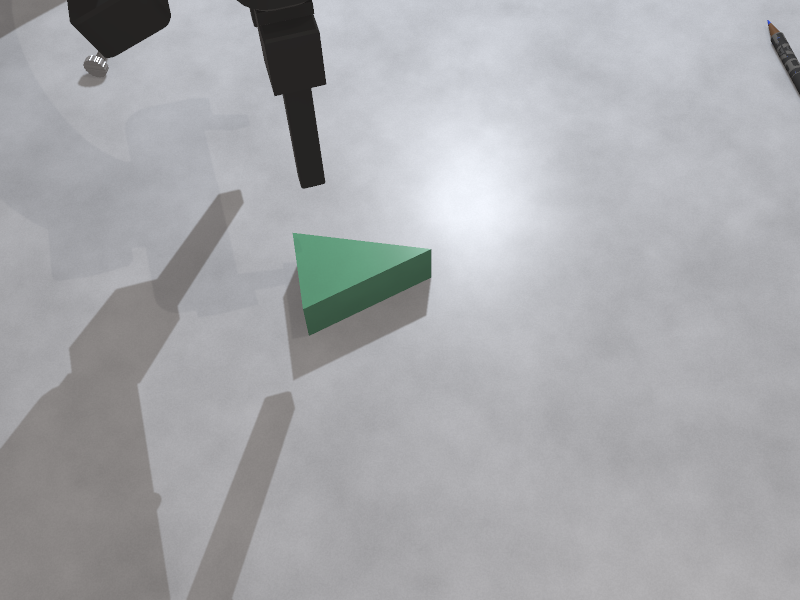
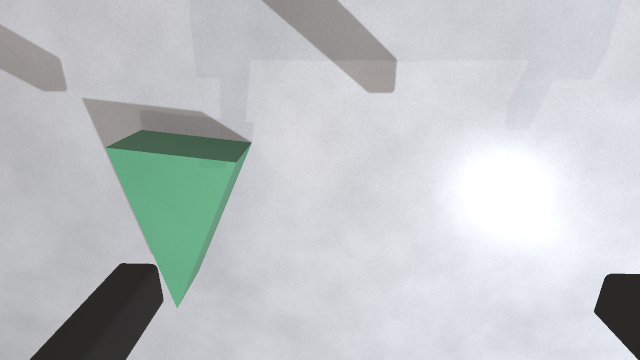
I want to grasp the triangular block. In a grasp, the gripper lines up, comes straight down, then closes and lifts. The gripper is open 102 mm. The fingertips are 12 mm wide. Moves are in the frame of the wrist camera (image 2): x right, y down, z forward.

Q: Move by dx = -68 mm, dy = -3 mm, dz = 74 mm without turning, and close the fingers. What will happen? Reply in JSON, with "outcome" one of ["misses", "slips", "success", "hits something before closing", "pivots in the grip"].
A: {"outcome": "success"}
